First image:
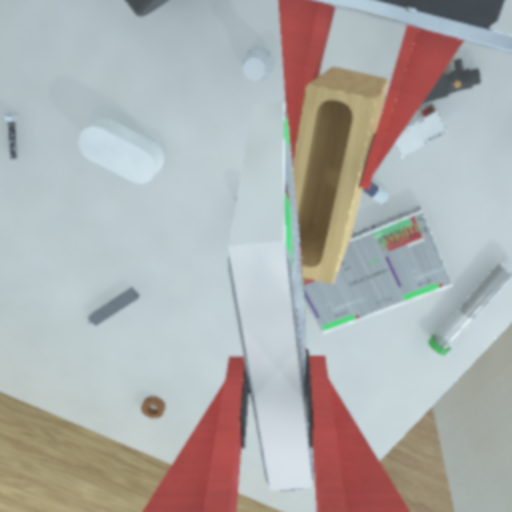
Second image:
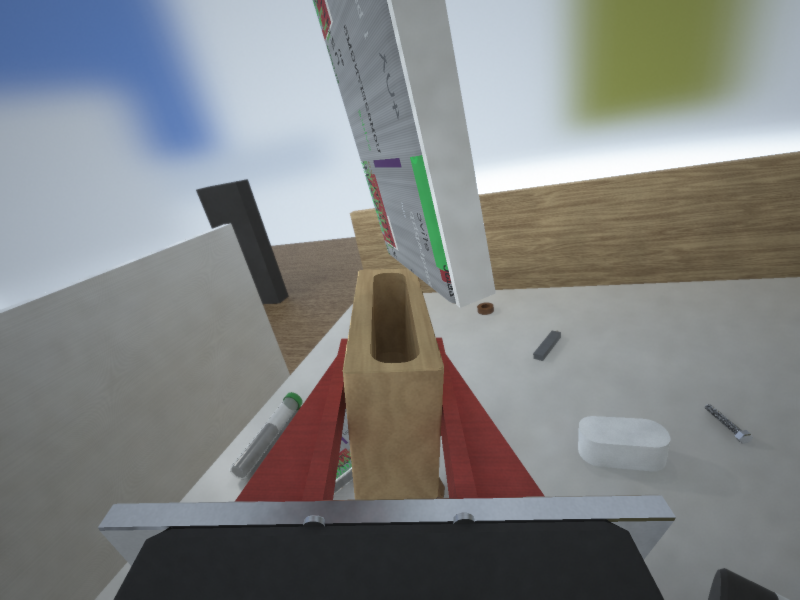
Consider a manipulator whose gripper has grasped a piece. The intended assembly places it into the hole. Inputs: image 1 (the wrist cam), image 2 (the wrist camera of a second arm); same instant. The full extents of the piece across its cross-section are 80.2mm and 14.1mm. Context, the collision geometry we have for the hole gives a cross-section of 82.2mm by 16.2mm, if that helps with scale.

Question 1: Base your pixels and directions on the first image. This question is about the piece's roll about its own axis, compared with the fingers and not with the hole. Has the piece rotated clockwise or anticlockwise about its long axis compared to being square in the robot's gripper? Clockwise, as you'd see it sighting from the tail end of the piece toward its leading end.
anticlockwise

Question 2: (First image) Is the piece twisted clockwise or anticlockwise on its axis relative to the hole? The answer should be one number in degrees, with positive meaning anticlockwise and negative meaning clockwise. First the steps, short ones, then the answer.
Across its leading end, its midline runs from [264, 196] to [294, 194]
Matched to the hole, that would run from [264, 193] to [293, 197]
So it's rolled about 15° anticlockwise
=> +15

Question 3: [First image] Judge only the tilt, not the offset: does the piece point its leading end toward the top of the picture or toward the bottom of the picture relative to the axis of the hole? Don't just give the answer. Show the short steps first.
Leading end at [279, 195]
50 mm back along its center line: [278, 246]
If it were straight, that would be at [244, 240]
The difference has a component of 5.2 px toward the bottom of the picture
At about 2.49 px/mm, that's 5.2 / 2.49 = 2.1 mm
Its tail end leans asin(2.1 / 50) = 2° that way, so its leading end points toward the top of the picture
=> up

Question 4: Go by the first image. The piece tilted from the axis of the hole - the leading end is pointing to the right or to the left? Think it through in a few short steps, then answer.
Leading end at [279, 195]
50 mm back along its center line: [278, 246]
If it were straight, that would be at [244, 240]
The difference has a component of 32.8 px to the right
At about 2.62 px/mm, that's 32.8 / 2.62 = 12.5 mm
Its tail end leans asin(12.5 / 50) = 14° that way, so its leading end points to the left
=> left

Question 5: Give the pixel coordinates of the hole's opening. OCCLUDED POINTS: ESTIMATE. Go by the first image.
[319, 190]

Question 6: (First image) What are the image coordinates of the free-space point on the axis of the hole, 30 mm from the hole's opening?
[305, 212]

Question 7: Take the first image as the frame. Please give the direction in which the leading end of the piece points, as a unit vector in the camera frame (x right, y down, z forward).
[-0.03, -0.52, 0.86]

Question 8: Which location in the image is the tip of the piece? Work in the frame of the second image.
[428, 267]

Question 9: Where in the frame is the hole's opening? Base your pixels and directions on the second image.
[391, 306]

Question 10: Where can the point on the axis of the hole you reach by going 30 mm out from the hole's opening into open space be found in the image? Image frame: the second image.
[390, 235]

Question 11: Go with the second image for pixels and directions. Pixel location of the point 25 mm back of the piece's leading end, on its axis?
[412, 206]

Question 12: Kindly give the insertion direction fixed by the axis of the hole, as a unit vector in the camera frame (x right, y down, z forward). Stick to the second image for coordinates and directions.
[0.01, 0.91, 0.41]

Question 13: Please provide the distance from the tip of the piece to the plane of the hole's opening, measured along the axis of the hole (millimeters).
16.5

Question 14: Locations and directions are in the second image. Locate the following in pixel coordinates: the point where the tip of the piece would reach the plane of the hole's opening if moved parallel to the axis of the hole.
[427, 304]

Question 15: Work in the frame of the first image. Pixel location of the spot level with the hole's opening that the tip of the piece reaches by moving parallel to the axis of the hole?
[288, 183]

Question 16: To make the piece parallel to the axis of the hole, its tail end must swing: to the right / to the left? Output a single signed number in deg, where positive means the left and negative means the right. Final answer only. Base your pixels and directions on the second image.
-15

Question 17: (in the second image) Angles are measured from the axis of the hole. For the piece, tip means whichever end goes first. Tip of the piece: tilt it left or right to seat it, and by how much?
Left by 15°
